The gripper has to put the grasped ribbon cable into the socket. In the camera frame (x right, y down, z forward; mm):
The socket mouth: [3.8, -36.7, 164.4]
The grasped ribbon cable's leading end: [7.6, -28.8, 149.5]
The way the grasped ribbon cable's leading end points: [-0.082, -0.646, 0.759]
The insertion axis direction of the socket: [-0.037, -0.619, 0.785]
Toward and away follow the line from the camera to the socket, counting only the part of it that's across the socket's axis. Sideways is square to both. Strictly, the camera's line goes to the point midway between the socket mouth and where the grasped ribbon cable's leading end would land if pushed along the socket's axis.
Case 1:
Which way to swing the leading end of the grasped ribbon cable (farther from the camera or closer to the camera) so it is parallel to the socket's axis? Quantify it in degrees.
Farther, 3 degrees
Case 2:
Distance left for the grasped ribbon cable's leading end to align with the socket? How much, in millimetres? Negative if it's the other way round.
3.5
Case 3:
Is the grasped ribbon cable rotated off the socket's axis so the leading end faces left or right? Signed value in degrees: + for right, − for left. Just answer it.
-2
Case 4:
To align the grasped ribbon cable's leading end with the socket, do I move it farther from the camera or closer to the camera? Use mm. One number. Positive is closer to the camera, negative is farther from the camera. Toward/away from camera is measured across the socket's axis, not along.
-2.5
